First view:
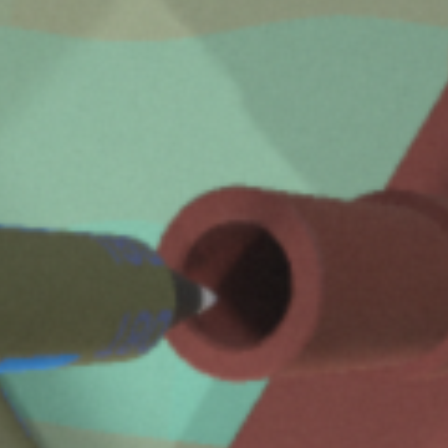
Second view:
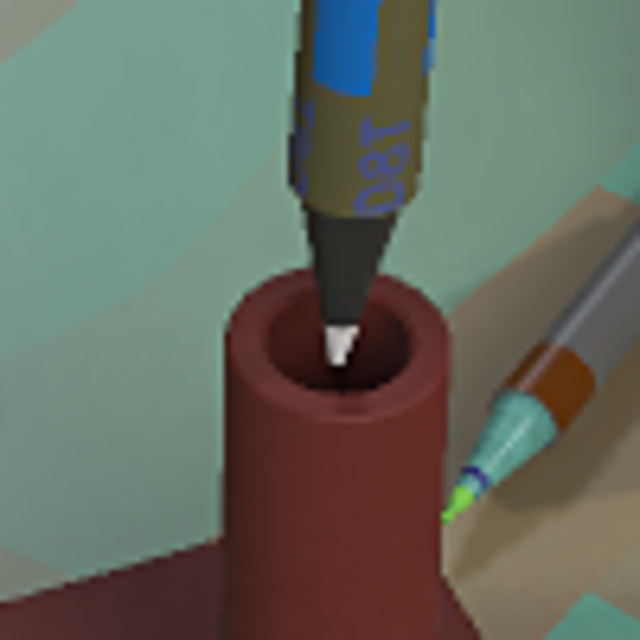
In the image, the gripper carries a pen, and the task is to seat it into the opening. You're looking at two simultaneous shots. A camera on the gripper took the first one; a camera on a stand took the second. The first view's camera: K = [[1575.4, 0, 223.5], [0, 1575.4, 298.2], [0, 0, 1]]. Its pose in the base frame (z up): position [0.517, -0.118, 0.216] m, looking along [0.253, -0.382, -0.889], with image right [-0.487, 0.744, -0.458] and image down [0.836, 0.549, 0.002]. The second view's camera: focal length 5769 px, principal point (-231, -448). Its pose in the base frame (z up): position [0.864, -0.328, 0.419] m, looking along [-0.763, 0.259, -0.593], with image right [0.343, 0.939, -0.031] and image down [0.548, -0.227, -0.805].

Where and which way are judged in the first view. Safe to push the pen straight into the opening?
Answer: No. Tilt the pen's rear end 4° farther from the camera, pivoting on its leading end. Shift the pen 1.4 mm up in the image and 2.5 mm closer to the camera. Then push it straight in.
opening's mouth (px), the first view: (233, 283)
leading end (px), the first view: (209, 298)
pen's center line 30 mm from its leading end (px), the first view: (55, 298)
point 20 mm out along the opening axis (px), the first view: (124, 282)
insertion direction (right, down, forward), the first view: [0.46, 0.00, 0.89]
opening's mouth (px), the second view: (338, 338)
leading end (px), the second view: (337, 361)
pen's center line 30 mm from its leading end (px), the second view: (362, 71)
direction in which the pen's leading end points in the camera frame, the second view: [-0.01, 0.84, 0.54]
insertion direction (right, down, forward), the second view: [0.03, 0.80, 0.59]
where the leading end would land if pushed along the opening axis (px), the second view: (337, 363)
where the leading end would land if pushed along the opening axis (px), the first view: (210, 298)
